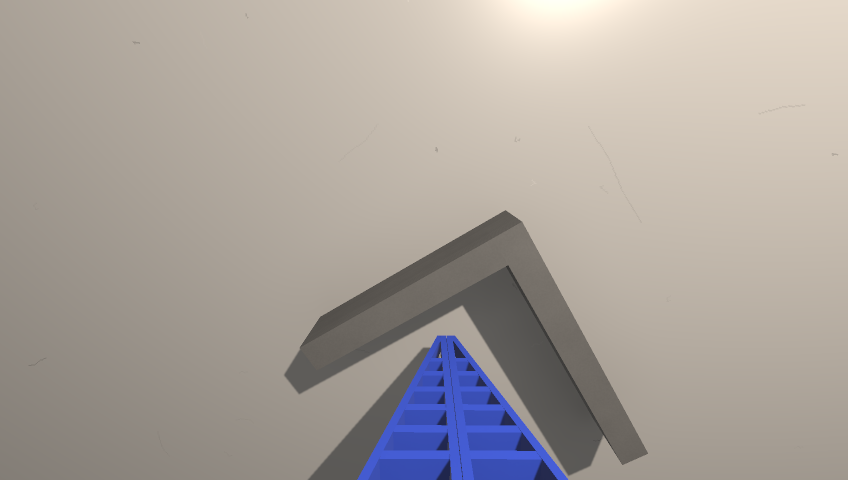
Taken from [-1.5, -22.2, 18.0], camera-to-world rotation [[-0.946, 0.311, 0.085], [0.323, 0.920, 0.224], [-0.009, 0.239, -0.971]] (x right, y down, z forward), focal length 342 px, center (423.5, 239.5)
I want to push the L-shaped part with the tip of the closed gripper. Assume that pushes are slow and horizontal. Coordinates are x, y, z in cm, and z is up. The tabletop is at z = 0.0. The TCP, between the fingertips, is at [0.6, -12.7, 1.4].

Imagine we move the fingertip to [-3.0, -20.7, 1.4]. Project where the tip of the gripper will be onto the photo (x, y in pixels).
[465, 175]

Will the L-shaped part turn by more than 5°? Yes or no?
Yes
